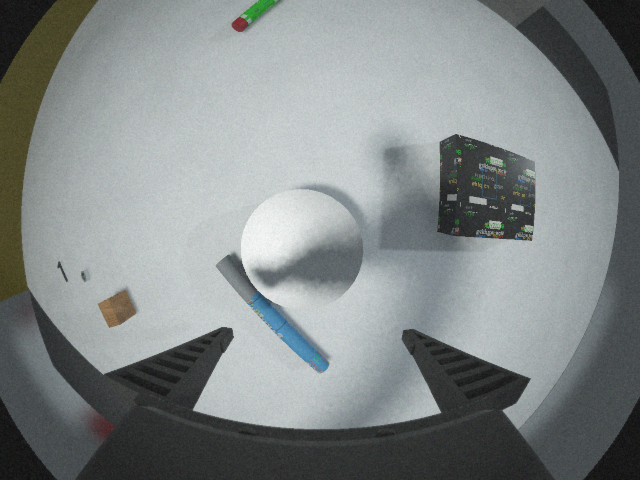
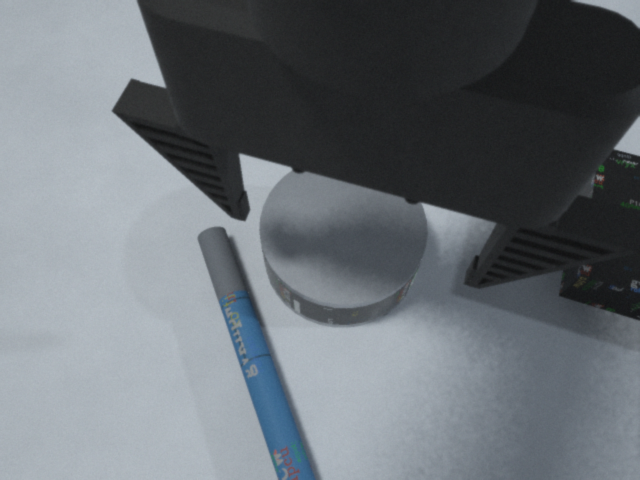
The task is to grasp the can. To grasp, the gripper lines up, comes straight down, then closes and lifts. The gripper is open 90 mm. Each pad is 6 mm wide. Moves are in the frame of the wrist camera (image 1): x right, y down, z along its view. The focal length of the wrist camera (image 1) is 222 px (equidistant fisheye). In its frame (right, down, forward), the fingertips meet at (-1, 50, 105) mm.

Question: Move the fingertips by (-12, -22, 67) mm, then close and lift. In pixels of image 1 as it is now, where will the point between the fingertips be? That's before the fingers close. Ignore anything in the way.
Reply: (302, 275)

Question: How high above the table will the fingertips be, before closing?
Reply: 15 mm

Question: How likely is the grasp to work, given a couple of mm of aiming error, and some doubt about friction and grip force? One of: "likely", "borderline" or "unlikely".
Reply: borderline
